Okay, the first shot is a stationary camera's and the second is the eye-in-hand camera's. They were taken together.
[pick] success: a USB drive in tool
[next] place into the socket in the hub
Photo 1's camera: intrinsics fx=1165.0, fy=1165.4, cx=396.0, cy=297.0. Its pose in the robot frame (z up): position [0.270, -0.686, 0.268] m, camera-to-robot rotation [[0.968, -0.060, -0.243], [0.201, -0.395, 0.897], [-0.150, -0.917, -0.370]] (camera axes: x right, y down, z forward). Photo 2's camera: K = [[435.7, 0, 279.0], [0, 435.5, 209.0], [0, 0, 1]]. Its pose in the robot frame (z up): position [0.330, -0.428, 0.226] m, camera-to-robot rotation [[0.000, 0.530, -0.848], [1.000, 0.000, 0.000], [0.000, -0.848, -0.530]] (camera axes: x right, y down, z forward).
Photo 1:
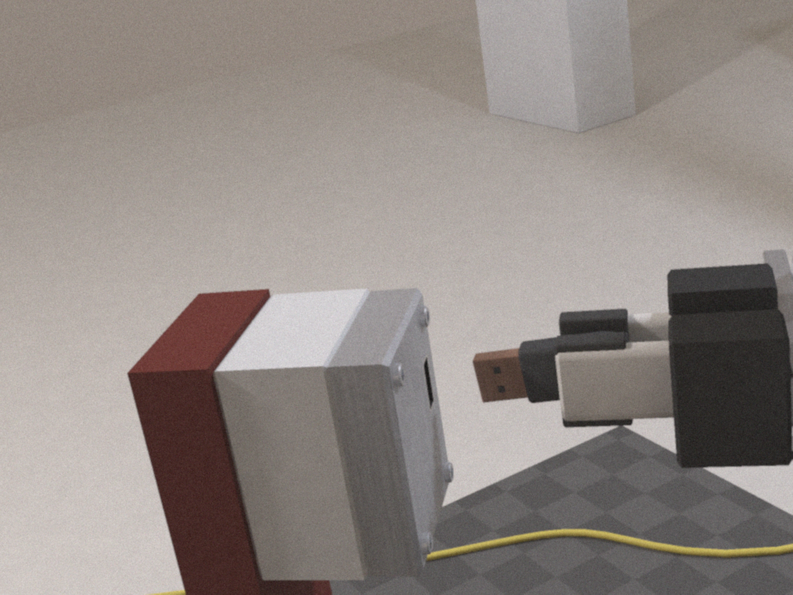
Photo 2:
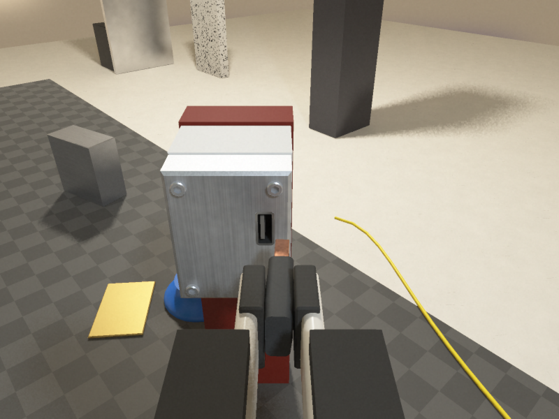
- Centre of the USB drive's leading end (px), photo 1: (478, 378)
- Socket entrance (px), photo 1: (428, 383)
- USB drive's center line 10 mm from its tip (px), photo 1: (517, 373)
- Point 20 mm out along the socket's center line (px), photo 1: (508, 379)
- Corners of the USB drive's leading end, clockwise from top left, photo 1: (475, 353), (485, 394), (482, 403), (471, 361)
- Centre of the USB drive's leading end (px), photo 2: (282, 254)
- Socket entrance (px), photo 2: (265, 228)
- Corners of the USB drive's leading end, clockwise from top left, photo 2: (275, 238), (289, 239), (288, 270), (275, 269)
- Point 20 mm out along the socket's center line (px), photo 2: (263, 265)
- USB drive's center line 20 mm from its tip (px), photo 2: (280, 292)
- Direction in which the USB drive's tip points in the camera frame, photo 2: [0.03, -0.44, 0.89]
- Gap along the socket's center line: 11.6 mm
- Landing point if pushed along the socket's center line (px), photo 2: (282, 234)
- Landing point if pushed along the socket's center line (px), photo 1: (433, 380)

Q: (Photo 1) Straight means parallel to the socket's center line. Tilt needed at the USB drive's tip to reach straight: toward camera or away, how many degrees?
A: Toward, 4°

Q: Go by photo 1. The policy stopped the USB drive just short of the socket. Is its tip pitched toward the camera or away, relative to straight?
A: Its tip is pitched away from the camera.

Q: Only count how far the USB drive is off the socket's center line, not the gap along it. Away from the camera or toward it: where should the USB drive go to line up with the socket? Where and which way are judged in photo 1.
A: Toward it

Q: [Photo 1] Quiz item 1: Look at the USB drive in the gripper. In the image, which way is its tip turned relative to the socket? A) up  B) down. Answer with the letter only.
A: B

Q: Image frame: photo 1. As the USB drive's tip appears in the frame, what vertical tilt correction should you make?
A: Tip tilted up

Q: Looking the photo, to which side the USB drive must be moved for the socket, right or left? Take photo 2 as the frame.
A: Left

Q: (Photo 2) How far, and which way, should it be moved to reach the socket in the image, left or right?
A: 6.0 mm left
